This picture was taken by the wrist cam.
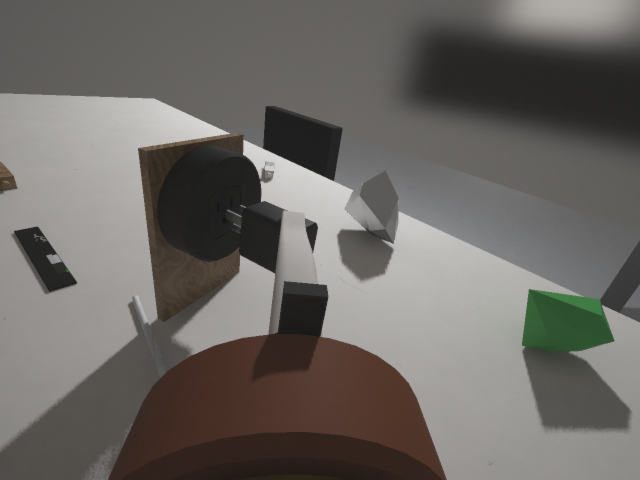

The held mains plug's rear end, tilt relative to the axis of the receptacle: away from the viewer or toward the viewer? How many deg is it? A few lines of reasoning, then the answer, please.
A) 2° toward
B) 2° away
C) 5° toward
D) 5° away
Leading end at (232, 218)
30 mm back along its center line: (267, 235)
If it were straight, that would be at (269, 232)
The difference has a component of 1.0 px toward the viewer
At about 0.78 px/mm, that's 1.0 / 0.78 = 1.3 mm
Its rear end leans asin(1.3 / 30) = 2° that way, so its leading end points away from the viewer
Answer: A

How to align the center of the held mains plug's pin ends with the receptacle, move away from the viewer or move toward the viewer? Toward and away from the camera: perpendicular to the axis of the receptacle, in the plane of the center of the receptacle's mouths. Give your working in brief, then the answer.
Leading end at (232, 218), receptacle at (225, 212)
Gap along the axis ≈ 6.2 mm
Pushed straight in, it lands at (225, 215)
Its miss has a component of 1.5 px away from the viewer
Scale that way ≈ 0.93 px/mm
Offset = 1.5 / 0.93 = 1.6 mm
Answer: Toward

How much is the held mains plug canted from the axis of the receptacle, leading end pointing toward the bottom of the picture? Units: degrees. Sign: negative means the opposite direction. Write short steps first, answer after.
Leading end at (232, 218)
30 mm back along its center line: (267, 235)
If it were straight, that would be at (269, 232)
The difference has a component of 2.7 px toward the bottom of the picture
At about 1.57 px/mm, that's 2.7 / 1.57 = 1.7 mm
Its rear end leans asin(1.7 / 30) = 3° that way, so its leading end points toward the top of the picture
Answer: -3

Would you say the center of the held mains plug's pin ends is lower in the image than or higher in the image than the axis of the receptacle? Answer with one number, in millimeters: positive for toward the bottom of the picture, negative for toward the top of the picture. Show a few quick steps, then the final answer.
Leading end at (232, 218), receptacle at (225, 212)
Gap along the axis ≈ 6.2 mm
Pushed straight in, it lands at (225, 215)
Its miss has a component of 3.2 px toward the bottom of the picture
Scale that way ≈ 1.48 px/mm
Offset = 3.2 / 1.48 = 2.2 mm
Answer: 2.2

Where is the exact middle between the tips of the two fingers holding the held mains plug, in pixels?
(289, 242)

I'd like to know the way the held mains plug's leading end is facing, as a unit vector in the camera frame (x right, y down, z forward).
[-0.84, -0.38, 0.40]

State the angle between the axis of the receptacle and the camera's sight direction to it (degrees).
53°

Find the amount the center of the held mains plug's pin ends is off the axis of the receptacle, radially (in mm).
2.7 mm
